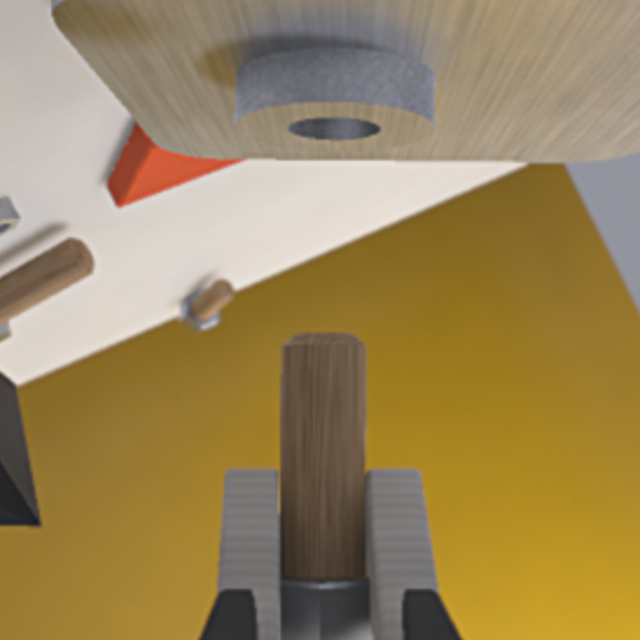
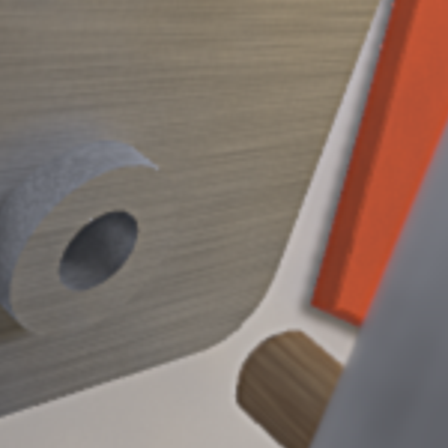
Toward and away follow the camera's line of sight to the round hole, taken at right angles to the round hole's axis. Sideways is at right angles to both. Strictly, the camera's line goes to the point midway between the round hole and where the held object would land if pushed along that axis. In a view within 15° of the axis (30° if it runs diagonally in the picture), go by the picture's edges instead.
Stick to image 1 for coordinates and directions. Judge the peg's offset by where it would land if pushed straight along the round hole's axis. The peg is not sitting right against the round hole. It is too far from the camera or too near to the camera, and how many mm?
Too far from the camera, by 5 mm.
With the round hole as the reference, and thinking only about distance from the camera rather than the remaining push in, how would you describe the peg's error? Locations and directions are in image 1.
Further from the camera than the target
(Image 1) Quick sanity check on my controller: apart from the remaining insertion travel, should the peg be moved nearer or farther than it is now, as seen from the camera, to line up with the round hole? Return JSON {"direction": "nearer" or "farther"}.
{"direction": "nearer"}
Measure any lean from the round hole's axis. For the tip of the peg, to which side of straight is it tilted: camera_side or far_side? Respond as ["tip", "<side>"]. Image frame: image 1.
["tip", "far_side"]
